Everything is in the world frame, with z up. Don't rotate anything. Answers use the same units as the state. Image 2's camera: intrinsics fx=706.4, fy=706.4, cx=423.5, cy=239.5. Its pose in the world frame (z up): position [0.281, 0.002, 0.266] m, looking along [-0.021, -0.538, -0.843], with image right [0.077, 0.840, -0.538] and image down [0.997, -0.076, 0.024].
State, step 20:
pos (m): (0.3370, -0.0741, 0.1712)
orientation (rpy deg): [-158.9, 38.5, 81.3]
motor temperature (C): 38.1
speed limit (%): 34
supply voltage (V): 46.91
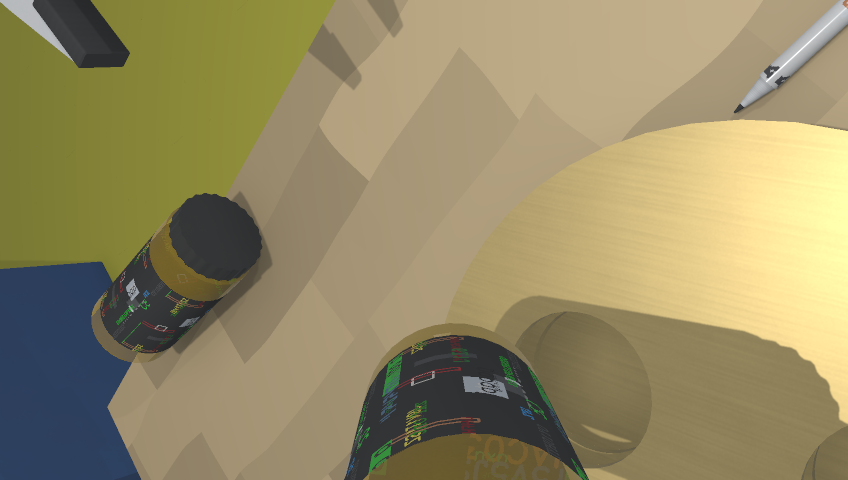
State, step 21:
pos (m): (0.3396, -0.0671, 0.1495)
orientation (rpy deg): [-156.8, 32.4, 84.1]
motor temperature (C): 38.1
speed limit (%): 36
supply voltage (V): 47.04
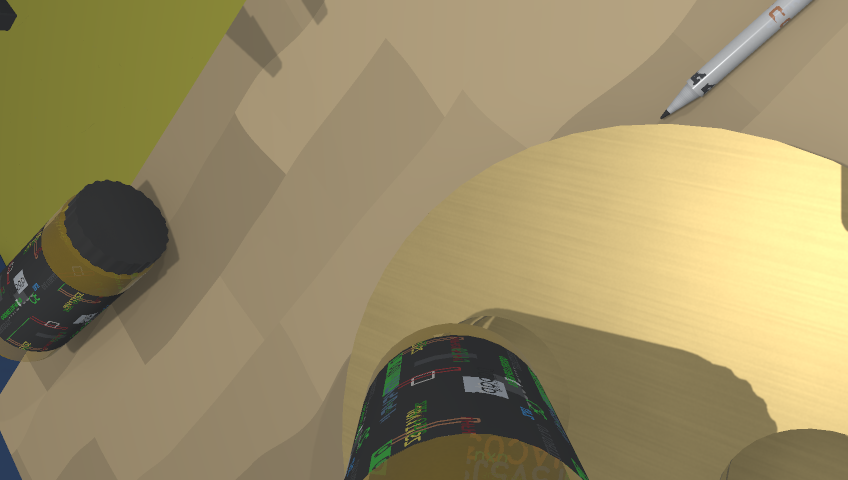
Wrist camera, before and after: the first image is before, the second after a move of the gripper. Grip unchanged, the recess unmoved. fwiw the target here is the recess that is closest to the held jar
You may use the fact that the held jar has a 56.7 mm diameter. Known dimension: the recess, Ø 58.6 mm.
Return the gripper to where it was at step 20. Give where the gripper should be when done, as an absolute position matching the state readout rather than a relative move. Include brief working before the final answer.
Now at (0.3396, -0.0671, 0.1495)
Move by (-0.0026, -0.0070, 0.0217)
x: 0.3396 - 0.0026 = 0.3370
y: -0.0671 - 0.0070 = -0.0741
z: 0.1495 + 0.0217 = 0.1712
So: (0.3370, -0.0741, 0.1712)
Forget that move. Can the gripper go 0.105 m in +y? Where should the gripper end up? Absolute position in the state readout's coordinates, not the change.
(0.3396, 0.0379, 0.1495)
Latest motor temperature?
38.1 C
